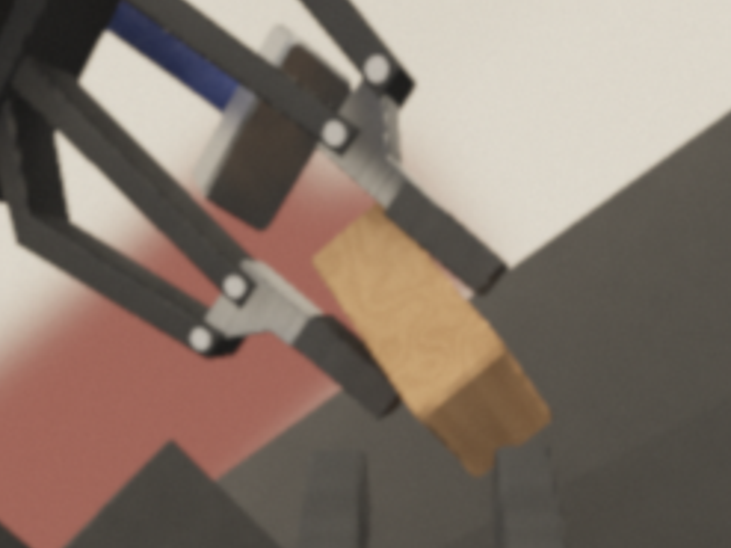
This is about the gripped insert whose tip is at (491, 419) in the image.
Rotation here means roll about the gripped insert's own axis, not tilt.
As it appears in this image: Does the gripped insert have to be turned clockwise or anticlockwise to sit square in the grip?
anticlockwise
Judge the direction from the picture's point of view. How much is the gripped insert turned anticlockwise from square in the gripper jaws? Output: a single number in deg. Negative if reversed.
-15
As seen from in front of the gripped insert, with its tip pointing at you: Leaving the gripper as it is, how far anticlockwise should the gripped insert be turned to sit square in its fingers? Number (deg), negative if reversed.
15
